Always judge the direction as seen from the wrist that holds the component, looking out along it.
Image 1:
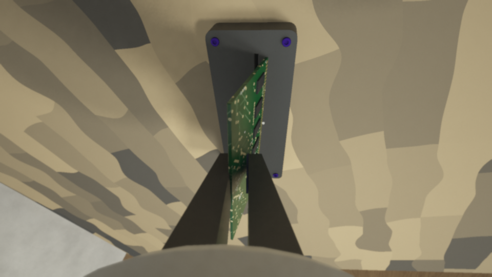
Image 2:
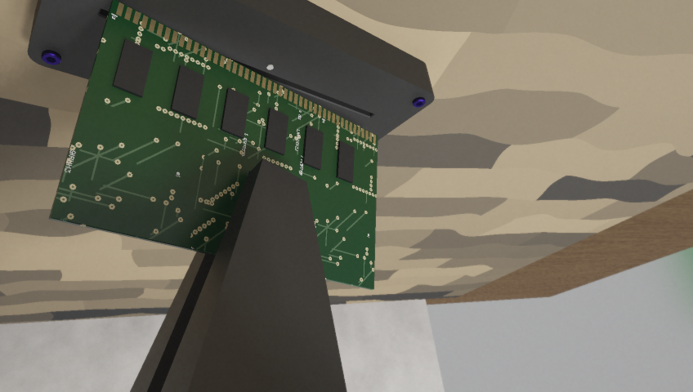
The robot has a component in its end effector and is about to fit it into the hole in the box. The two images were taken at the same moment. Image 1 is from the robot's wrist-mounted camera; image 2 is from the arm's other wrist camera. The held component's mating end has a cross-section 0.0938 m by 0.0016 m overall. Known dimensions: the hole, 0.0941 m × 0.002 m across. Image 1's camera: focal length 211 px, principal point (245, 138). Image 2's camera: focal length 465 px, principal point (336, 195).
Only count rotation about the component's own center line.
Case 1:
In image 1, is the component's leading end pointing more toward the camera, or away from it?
Away
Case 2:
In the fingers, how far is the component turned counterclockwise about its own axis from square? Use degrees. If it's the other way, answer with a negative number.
-1
